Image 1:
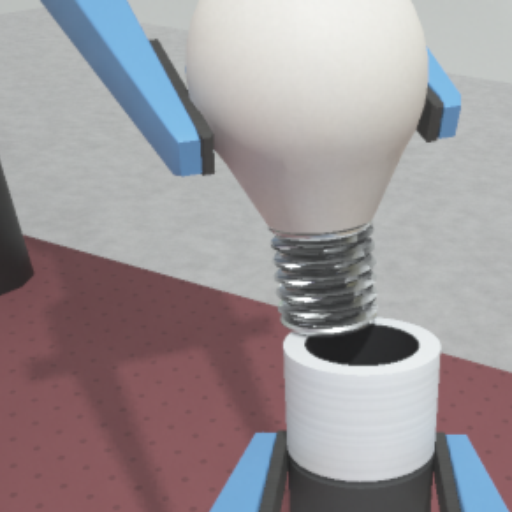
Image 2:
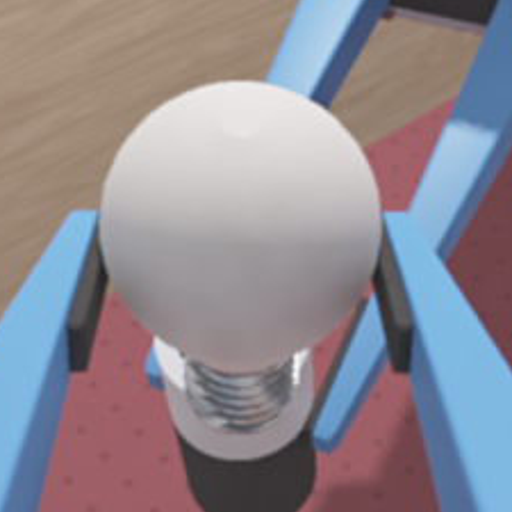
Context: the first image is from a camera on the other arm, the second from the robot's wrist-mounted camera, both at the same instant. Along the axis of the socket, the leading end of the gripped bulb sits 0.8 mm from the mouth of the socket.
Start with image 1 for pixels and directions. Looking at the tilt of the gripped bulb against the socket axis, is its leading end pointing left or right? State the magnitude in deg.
4 degrees right

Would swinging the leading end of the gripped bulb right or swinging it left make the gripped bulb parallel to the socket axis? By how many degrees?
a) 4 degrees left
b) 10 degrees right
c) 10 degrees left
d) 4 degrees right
a

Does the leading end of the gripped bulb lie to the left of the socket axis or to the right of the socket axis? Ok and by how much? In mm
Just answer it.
5.4 mm left

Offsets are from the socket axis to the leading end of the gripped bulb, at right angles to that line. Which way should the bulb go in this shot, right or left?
It should go right.

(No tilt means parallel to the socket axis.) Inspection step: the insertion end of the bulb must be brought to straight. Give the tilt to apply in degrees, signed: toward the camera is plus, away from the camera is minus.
2°

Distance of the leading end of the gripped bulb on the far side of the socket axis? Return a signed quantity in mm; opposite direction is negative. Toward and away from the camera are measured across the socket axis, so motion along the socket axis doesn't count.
9.1

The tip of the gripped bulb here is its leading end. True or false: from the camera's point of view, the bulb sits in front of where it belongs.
False
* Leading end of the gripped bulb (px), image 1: (329, 318)
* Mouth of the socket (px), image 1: (362, 343)
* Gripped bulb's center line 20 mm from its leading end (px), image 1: (318, 198)
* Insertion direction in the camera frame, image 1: [-0.01, 0.89, 0.46]
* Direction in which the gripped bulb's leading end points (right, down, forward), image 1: [0.06, 0.87, 0.49]
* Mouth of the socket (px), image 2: (232, 332)
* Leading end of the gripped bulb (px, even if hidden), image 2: (239, 387)
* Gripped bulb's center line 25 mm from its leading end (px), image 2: (240, 285)
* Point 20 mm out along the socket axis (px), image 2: (221, 253)
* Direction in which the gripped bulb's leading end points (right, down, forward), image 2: [0.00, 0.70, 0.72]
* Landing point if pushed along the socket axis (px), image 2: (240, 390)
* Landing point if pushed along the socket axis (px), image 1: (329, 323)

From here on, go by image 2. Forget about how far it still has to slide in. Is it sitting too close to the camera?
Yes

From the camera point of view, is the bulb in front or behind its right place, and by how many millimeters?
In front, 10.6 mm
